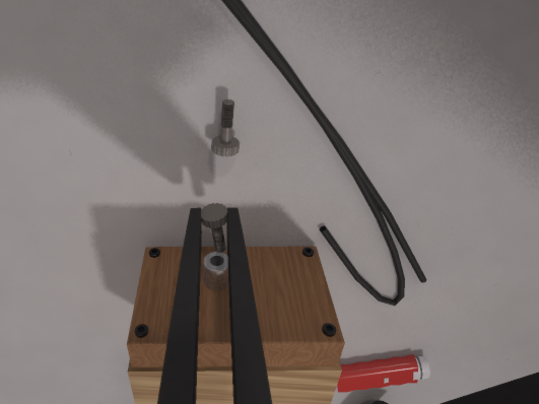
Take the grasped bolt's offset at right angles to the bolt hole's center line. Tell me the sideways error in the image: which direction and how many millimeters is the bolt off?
Right, 2 mm
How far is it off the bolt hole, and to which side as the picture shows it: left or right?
2 mm to the right
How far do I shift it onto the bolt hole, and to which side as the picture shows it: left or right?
2 mm to the left
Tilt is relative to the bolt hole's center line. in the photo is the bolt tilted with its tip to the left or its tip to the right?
right
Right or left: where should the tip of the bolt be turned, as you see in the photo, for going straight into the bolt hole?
left
